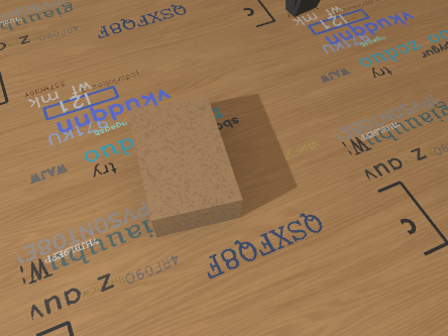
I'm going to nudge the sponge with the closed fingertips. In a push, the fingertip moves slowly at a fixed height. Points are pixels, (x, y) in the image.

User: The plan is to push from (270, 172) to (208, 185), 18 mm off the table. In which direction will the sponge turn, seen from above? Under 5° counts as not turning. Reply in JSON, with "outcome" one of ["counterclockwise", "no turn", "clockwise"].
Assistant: {"outcome": "clockwise"}
